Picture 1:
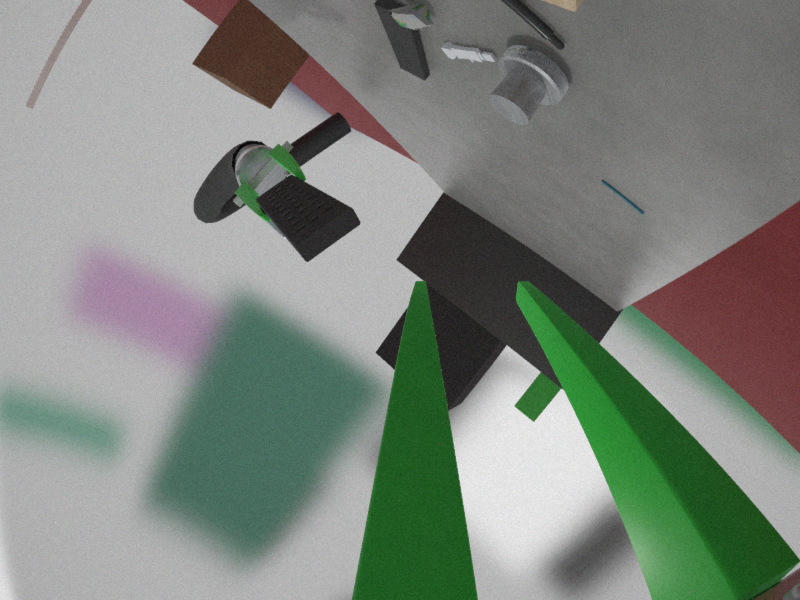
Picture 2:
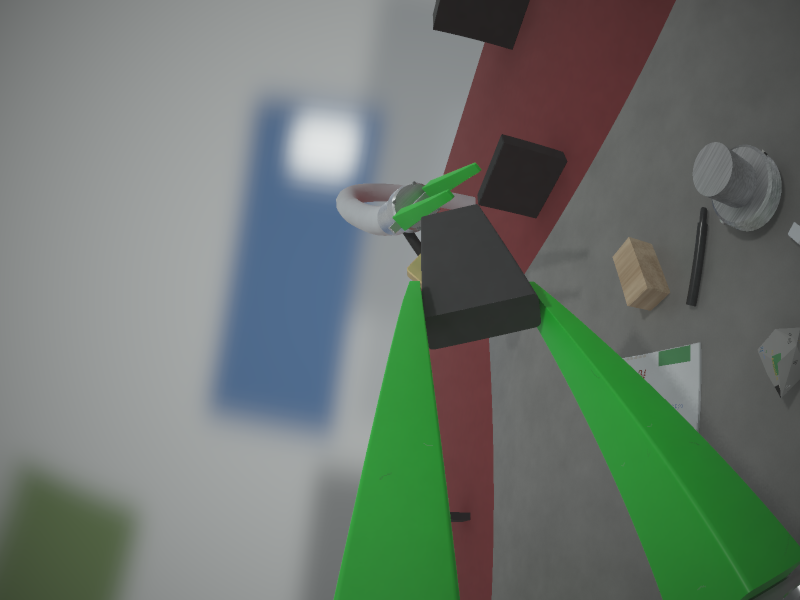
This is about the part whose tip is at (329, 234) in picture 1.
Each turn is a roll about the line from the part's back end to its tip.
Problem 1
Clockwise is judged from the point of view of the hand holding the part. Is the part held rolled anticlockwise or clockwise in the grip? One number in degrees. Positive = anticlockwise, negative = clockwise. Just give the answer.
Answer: 15

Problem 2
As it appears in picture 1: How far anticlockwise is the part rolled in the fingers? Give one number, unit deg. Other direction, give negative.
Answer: -15

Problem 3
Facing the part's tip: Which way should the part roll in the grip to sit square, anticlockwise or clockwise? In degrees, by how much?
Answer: Anticlockwise, 15°

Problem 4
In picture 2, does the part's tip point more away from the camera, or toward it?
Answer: Away
